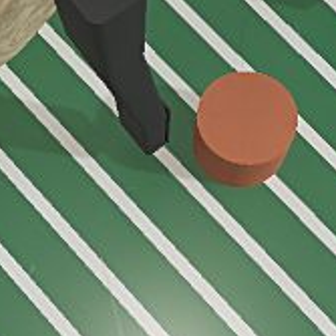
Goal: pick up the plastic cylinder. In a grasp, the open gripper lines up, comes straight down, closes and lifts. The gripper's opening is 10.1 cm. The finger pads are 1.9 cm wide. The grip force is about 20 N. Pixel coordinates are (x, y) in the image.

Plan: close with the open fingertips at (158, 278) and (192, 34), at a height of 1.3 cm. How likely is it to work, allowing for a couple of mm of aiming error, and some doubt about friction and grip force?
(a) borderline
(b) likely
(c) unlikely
c
